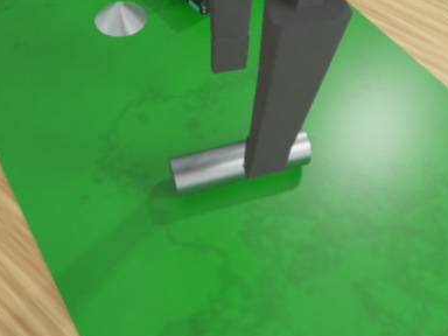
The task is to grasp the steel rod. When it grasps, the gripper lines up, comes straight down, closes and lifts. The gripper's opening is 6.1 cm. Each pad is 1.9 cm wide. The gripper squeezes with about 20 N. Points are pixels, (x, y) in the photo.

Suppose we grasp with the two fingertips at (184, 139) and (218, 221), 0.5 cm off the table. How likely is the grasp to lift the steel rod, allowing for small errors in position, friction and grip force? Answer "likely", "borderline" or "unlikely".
likely
